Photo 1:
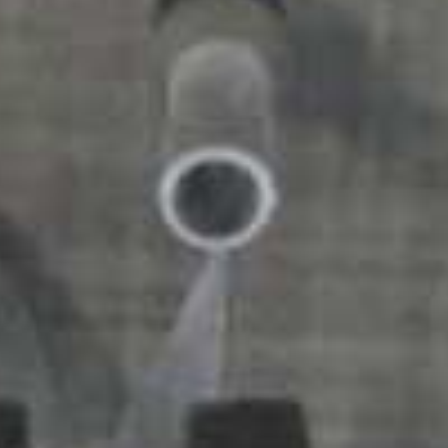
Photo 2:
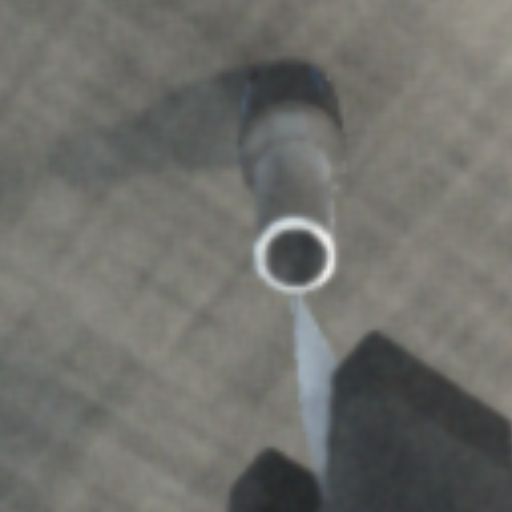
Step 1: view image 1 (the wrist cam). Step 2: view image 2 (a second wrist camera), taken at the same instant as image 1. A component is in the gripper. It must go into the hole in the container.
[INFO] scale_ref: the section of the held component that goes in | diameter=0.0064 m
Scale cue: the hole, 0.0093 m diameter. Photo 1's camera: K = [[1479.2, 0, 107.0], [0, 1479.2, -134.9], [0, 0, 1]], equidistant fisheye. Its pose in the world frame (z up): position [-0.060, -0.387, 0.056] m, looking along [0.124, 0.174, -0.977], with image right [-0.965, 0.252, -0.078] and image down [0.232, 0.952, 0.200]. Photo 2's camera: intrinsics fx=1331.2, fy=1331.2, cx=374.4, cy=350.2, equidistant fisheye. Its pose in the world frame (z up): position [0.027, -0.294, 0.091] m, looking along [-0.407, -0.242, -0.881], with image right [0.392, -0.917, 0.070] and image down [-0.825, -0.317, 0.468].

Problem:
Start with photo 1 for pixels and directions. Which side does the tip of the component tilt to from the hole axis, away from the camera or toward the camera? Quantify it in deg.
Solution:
2° away
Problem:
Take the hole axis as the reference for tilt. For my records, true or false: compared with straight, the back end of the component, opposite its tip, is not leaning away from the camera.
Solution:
True
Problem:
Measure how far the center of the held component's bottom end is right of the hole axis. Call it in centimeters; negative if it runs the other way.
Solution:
0.06
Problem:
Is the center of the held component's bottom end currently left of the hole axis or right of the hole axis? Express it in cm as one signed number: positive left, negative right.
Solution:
-0.06
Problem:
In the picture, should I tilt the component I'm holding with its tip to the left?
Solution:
Yes
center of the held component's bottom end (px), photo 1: (222, 249)
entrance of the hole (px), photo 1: (216, 199)
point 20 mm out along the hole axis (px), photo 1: (214, 290)
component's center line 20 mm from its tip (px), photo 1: (194, 345)
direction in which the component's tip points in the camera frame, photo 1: [0.18, -0.16, 0.97]
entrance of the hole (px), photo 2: (296, 257)
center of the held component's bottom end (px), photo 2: (296, 298)
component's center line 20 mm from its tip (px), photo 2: (315, 359)
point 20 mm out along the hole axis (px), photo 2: (298, 320)
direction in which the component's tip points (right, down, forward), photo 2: [-0.17, -0.41, 0.90]
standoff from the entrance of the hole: 1.22 cm
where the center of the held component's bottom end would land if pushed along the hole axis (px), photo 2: (295, 261)
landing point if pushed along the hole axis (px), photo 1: (222, 197)
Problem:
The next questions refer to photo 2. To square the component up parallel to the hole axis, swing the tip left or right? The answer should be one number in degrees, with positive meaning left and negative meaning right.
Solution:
-6
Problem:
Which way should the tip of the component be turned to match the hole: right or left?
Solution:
Right
